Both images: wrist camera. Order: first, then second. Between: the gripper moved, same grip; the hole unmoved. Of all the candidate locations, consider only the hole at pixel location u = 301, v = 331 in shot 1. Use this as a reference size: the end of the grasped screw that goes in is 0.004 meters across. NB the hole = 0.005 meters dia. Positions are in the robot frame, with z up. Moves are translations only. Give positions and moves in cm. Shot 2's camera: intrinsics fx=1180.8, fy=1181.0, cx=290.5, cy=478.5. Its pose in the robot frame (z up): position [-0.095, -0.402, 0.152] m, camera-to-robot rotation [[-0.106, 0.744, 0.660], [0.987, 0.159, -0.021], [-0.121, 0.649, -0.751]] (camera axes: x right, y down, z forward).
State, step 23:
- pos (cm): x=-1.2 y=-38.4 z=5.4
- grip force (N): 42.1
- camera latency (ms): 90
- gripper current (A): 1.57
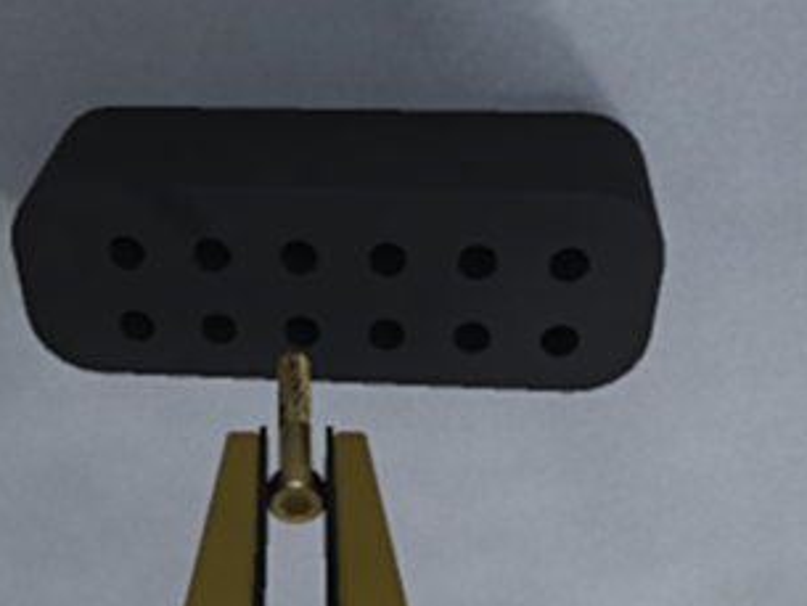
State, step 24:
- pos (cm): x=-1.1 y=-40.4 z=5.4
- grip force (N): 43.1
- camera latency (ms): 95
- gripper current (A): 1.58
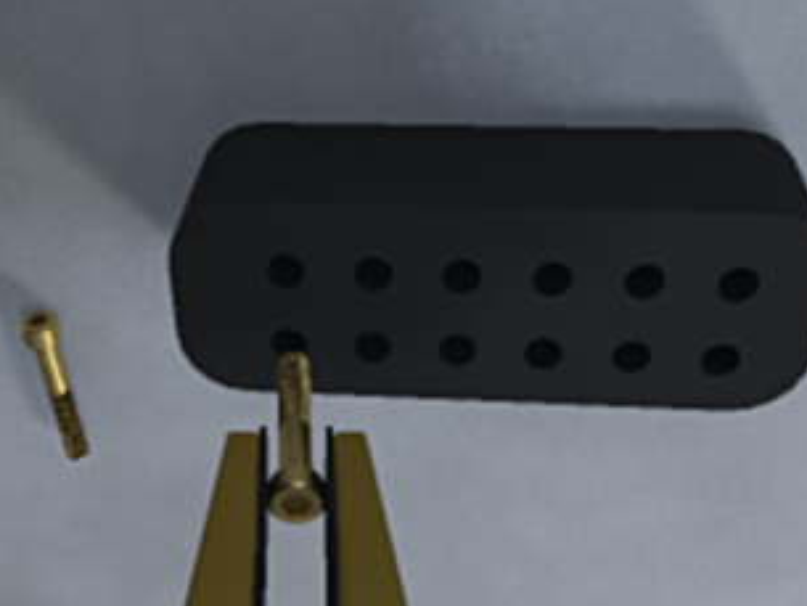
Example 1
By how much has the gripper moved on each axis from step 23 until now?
x=0.1 y=-2.0 z=0.0
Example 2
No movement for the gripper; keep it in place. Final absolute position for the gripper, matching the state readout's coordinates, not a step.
x=-1.1 y=-40.4 z=5.4
